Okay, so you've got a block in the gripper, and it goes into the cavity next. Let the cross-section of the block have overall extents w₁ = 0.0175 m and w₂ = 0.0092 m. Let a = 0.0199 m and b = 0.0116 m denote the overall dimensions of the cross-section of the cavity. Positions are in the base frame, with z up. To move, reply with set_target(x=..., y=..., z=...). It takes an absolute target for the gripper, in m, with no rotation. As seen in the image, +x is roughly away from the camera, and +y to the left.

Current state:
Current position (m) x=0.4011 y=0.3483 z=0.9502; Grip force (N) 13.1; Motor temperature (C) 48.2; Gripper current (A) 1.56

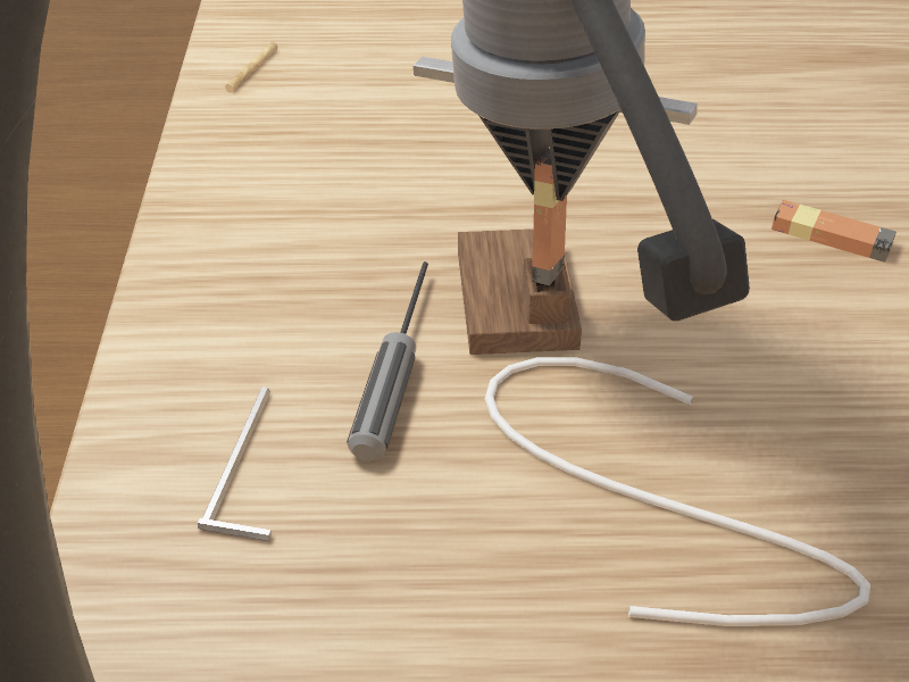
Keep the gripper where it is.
set_target(x=0.4011, y=0.3483, z=0.9502)

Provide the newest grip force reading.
13.1 N

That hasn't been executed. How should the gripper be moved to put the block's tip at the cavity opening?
set_target(x=0.4053, y=0.3481, z=0.9469)
